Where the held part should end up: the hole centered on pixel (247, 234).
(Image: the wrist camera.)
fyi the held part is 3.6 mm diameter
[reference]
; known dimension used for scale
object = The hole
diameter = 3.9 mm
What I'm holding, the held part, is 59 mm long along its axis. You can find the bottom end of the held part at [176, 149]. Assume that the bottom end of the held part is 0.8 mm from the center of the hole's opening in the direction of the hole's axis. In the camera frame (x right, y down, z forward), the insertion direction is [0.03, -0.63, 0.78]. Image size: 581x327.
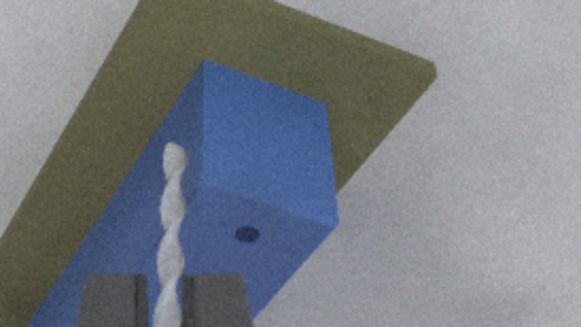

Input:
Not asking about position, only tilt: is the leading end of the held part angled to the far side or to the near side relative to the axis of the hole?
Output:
Far side
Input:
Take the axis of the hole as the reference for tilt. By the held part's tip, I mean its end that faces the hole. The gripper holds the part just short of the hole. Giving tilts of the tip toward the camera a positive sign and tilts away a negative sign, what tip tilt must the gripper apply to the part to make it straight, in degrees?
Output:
+3°
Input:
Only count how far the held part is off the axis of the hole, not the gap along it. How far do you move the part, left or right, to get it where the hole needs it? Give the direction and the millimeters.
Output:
10.4 mm right
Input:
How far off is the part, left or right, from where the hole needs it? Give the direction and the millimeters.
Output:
10.4 mm left
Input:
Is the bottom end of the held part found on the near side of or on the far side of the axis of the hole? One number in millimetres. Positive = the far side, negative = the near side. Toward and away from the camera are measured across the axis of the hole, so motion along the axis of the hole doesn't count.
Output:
-19.7
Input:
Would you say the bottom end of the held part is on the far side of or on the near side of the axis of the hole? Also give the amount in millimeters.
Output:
Near side, 19.7 mm
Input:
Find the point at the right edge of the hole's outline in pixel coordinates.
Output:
[260, 234]
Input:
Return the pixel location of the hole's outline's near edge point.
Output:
[247, 226]
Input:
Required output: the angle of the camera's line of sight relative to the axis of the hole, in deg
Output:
52 degrees
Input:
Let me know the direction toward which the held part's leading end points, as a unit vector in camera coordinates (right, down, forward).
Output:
[0.04, -0.59, 0.81]
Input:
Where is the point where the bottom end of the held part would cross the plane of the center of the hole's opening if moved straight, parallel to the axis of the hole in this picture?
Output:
[176, 145]
